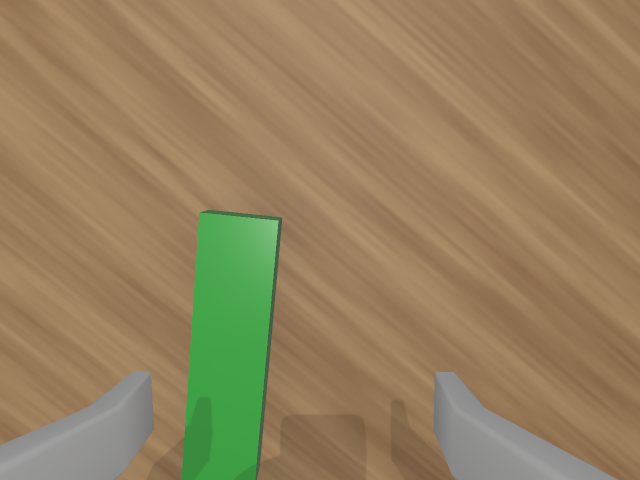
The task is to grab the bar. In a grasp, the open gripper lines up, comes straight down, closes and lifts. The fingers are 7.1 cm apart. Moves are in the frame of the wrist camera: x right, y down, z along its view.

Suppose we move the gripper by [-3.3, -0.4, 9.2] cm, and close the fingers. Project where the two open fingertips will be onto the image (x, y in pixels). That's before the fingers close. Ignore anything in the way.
[152, 322] and [310, 322]

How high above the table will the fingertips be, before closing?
0.4 cm

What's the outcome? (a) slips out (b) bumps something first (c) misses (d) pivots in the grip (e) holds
e

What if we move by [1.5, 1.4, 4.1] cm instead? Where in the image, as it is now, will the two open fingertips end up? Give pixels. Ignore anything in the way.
[239, 401] and [448, 402]

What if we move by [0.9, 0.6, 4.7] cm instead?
[225, 372] and [427, 372]

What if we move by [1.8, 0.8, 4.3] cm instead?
[248, 382] and [454, 382]

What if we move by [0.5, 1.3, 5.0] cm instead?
[215, 389] and [413, 390]

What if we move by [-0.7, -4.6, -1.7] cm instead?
[90, 215] and [418, 213]

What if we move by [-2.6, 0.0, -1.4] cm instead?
[16, 422] and [333, 424]

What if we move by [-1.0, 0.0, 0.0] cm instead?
[112, 401] and [393, 402]
